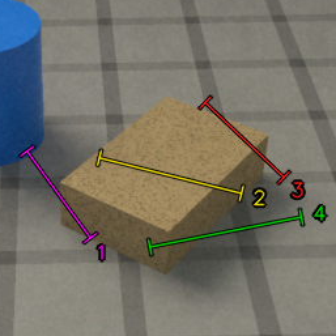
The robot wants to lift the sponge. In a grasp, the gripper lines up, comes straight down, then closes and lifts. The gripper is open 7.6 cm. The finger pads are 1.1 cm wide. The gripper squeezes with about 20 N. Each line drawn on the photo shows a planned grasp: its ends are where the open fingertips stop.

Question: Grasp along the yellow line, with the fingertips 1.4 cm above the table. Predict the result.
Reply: It's held firmly, and lifts cleanly.
